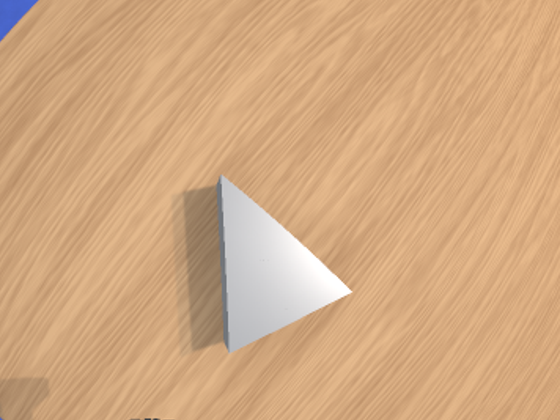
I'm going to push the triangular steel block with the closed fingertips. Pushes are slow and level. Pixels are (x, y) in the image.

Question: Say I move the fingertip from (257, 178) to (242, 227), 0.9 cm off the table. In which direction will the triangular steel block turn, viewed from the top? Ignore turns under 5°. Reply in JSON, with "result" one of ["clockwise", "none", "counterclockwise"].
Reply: {"result": "counterclockwise"}
